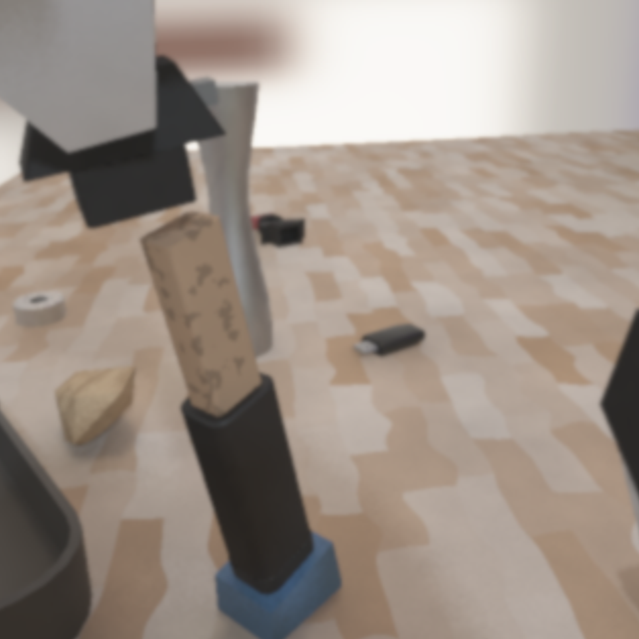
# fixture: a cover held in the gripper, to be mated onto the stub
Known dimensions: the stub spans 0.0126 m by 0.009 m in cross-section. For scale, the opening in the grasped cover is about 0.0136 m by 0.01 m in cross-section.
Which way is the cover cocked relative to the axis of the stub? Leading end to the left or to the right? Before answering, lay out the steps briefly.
Leading end at x=135, y=202
10 mm back along its center line: x=122, y=145
If it were straight, that would be at x=118, y=146
The difference has a component of 3.8 px to the right
At about 6.29 px/mm, that's 3.8 / 6.29 = 0.6 mm
Its back end leans asin(0.6 / 10) = 3° that way, so its leading end points to the left
Final answer: left
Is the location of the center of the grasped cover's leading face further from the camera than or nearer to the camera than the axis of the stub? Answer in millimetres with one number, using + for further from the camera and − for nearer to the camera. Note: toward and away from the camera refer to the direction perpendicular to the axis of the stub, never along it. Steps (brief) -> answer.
Leading end at x=135, y=202, stub at x=179, y=228
Gap along the axis ≈ 7.6 mm
Pushed straight on, it lands at x=148, y=242
Its miss has a component of 5.5 px nearer to the camera
Scale that way ≈ 2.19 px/mm
Offset = 5.5 / 2.19 = 2.5 mm
Final answer: -2.5
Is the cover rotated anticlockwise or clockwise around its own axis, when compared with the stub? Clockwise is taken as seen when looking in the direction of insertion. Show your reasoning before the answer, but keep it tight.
Across its leading end, its midline runs from x=81, y=216 to x=187, y=189
Matched to the stub, that would run from x=91, y=223 to x=176, y=184
So it's rolled about 26° clockwise
Final answer: clockwise
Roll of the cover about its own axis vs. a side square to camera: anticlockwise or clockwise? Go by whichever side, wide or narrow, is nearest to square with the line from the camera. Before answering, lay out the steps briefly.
Across its leading end, its midline runs from x=81, y=216 to x=187, y=189
Square to the camera, that would run from x=81, y=214 to x=188, y=191
So it's rolled about 7° anticlockwise
Final answer: anticlockwise
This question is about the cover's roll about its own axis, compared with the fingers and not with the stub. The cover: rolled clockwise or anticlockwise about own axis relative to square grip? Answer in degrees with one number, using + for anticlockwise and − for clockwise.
14
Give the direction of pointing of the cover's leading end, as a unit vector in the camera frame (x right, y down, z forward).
[0.12, 0.89, 0.44]
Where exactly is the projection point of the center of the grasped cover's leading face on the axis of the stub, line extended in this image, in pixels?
x=168, y=188
